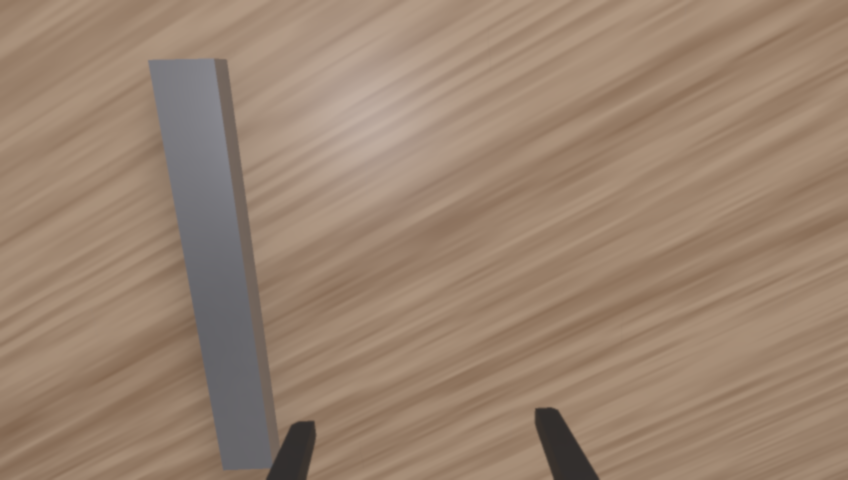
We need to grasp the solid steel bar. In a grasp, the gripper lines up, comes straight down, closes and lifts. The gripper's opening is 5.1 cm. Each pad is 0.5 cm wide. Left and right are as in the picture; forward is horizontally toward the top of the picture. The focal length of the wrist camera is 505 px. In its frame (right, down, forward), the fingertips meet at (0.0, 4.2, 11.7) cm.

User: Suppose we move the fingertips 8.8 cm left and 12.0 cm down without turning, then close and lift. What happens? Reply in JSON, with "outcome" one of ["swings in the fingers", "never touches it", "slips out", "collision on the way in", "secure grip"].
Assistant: {"outcome": "secure grip"}

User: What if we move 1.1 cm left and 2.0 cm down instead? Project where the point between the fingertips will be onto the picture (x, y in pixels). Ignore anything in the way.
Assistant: (382, 373)

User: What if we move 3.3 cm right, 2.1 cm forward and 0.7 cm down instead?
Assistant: (566, 324)
